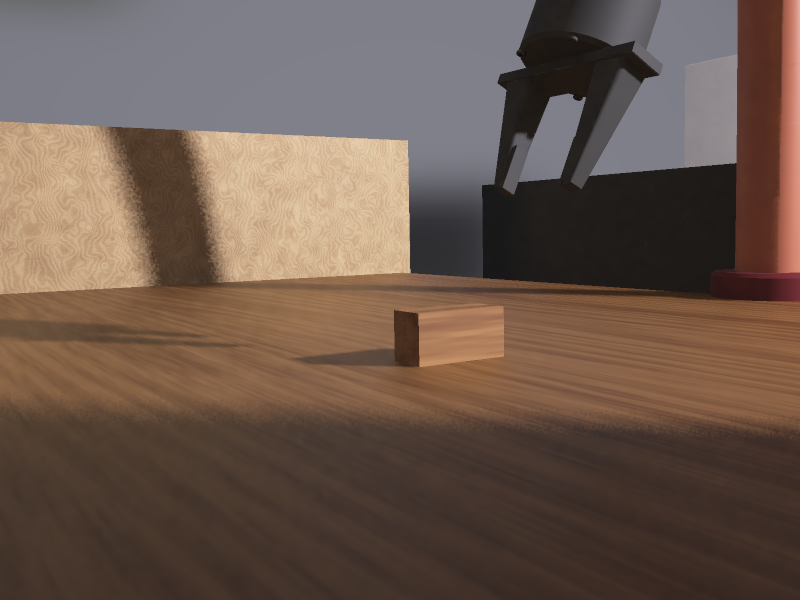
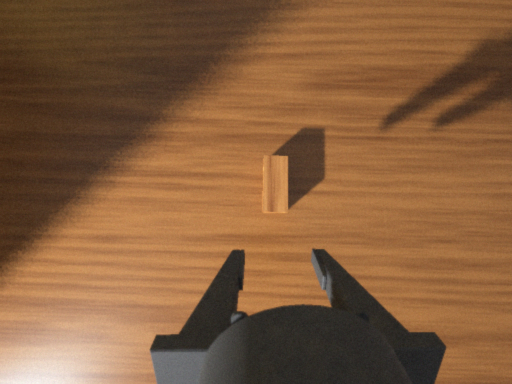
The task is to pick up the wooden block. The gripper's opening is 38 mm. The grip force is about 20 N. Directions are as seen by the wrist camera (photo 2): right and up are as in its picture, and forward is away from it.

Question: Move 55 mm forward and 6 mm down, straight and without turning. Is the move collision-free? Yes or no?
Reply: Yes
